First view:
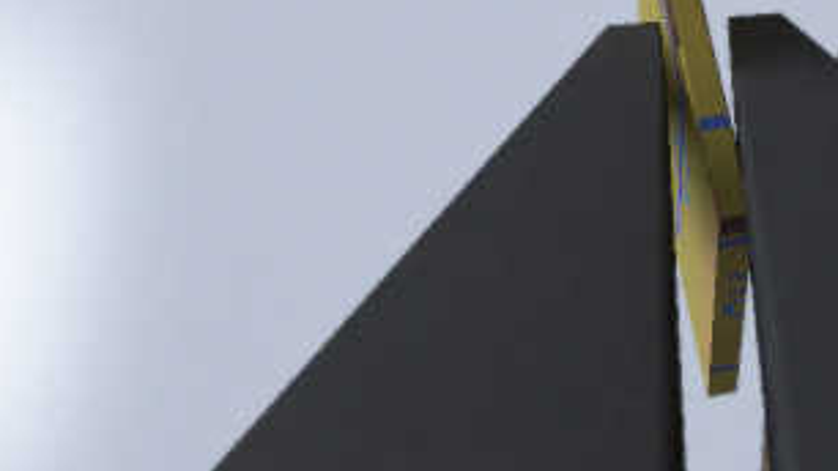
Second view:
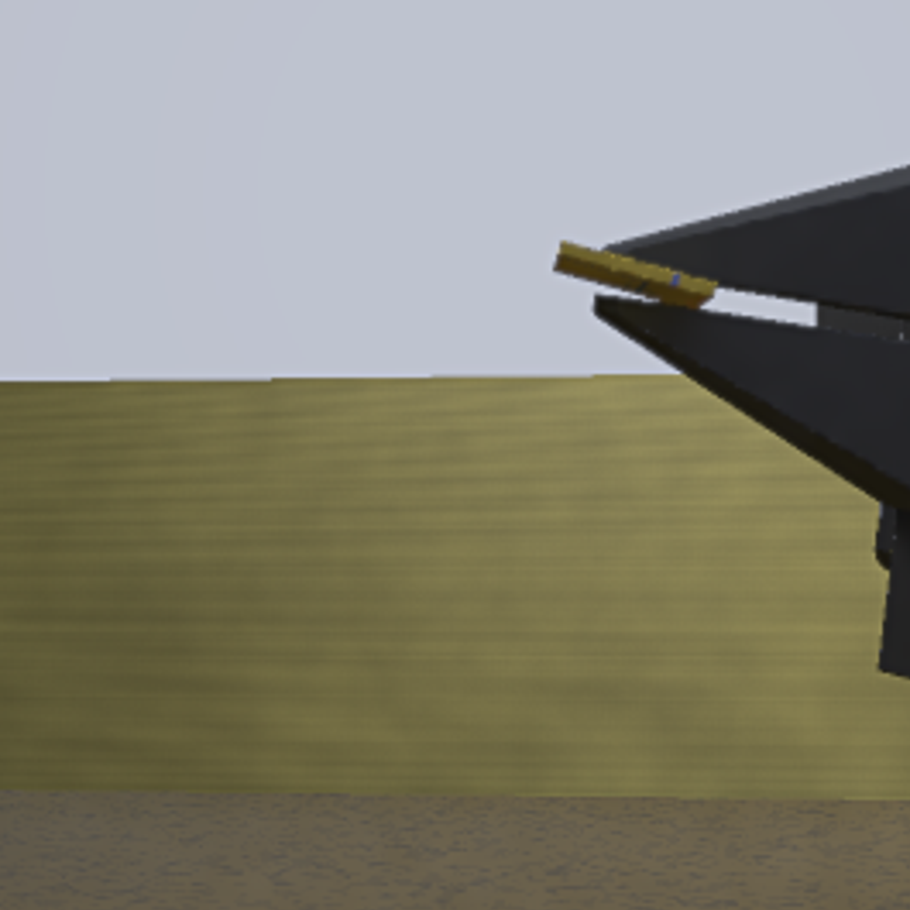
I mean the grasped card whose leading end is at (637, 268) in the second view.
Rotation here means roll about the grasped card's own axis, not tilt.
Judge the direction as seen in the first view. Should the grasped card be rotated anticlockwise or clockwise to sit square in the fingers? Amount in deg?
Clockwise, 8.2°

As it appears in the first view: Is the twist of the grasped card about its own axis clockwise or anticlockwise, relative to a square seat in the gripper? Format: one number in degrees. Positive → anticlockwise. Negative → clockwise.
8.2

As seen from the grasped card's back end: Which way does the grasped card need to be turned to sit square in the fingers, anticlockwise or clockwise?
Clockwise
